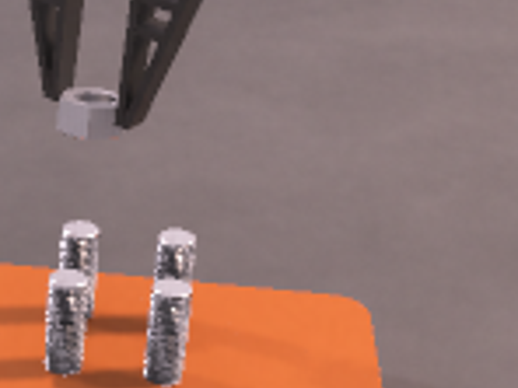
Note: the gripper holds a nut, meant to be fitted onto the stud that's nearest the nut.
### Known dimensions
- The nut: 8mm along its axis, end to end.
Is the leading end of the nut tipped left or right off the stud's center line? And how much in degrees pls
left, 2.9°
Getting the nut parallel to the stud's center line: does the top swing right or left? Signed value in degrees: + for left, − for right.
2.9
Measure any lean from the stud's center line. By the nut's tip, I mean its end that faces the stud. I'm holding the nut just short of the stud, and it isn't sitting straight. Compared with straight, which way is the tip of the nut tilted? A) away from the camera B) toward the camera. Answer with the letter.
B
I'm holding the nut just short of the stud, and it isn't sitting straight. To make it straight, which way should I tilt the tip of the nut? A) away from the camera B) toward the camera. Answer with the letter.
A
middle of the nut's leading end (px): (90, 130)
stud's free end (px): (80, 228)
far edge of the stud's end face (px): (81, 220)
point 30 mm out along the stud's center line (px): (87, 121)
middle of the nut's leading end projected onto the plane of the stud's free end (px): (84, 228)
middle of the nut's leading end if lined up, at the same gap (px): (86, 130)
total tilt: 6.0°
